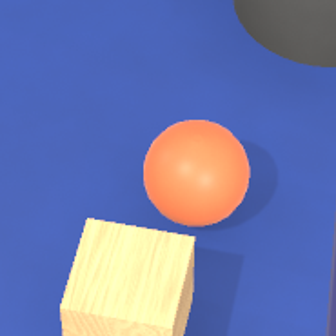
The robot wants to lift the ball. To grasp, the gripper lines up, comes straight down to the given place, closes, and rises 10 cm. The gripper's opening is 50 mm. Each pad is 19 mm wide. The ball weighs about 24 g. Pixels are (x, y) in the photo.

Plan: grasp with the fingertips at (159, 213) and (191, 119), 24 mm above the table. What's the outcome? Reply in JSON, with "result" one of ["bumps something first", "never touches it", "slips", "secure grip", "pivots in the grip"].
{"result": "secure grip"}
